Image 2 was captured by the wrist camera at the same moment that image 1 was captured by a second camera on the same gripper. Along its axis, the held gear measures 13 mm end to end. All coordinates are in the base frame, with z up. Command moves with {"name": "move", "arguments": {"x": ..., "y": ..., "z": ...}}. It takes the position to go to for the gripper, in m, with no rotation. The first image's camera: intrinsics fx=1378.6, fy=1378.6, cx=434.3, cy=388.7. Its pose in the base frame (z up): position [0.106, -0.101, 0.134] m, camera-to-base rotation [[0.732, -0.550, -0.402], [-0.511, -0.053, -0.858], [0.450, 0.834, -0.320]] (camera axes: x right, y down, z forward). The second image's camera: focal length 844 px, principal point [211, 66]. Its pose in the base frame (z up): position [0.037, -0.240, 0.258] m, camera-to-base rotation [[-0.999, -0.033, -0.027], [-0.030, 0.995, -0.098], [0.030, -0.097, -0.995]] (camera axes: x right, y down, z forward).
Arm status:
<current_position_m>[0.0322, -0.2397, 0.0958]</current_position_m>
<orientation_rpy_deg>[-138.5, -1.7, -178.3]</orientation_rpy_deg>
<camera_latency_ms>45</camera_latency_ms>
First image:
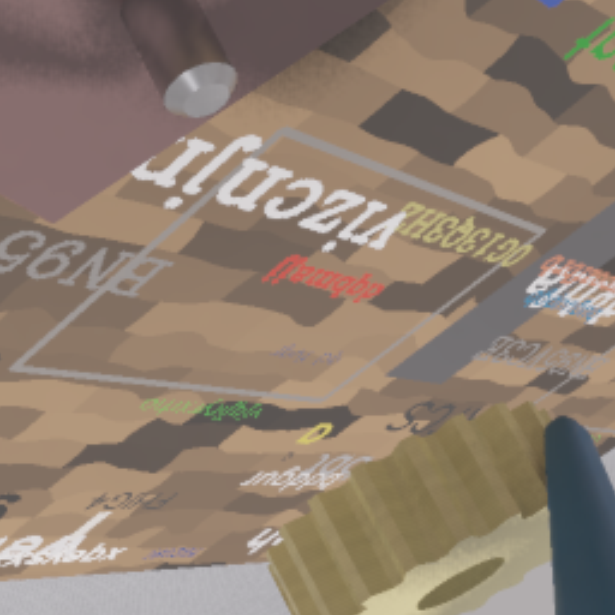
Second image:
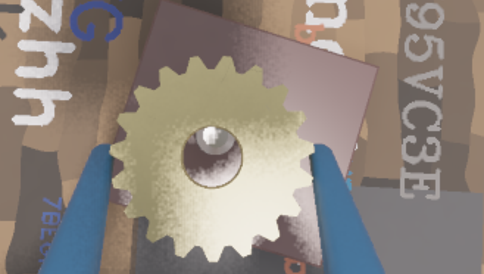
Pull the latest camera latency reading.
45 ms

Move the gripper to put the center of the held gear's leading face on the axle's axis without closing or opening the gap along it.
{"name": "move", "arguments": {"x": 0.0293, "y": -0.2450, "z": 0.0958}}

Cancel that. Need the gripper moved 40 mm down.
{"name": "move", "arguments": {"x": 0.0322, "y": -0.2397, "z": 0.0558}}
